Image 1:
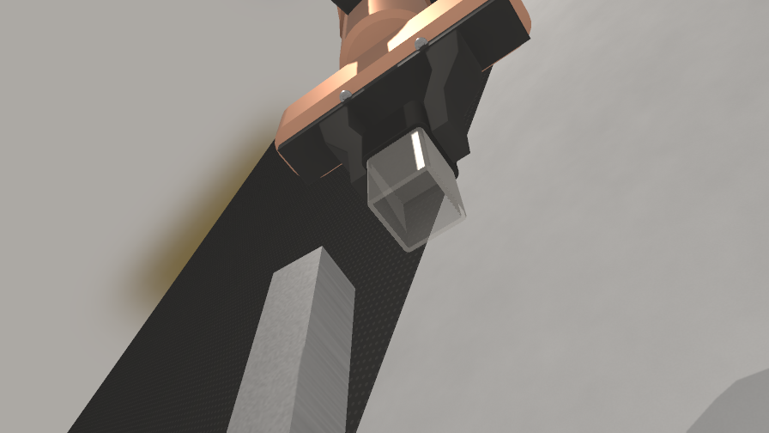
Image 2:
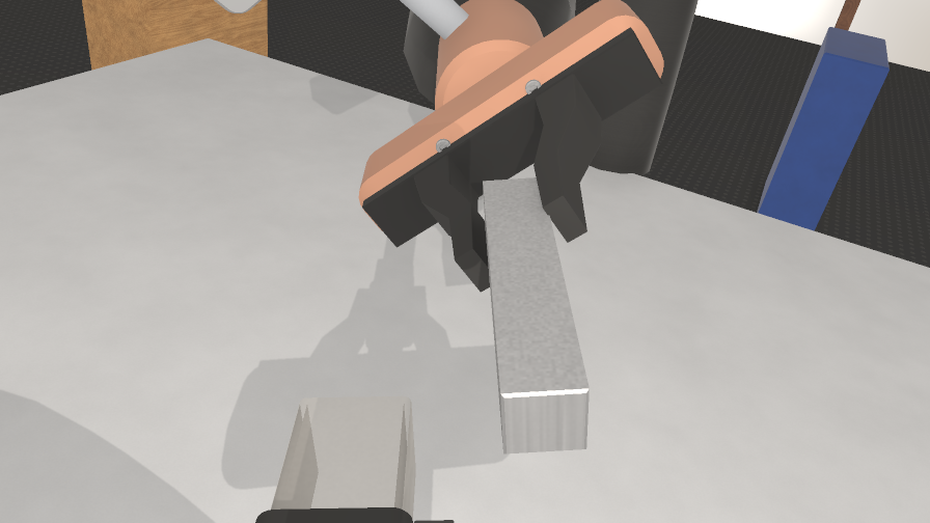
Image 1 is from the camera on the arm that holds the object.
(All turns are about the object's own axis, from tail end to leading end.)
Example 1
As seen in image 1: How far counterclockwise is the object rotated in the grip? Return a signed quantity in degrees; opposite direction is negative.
31
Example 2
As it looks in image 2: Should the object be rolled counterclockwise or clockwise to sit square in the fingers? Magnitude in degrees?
31° counterclockwise
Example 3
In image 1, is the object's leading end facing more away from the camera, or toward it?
Away
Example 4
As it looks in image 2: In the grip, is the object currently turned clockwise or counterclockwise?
Clockwise
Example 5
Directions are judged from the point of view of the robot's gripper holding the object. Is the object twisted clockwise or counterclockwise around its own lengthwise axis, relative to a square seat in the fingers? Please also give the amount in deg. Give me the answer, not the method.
31° counterclockwise
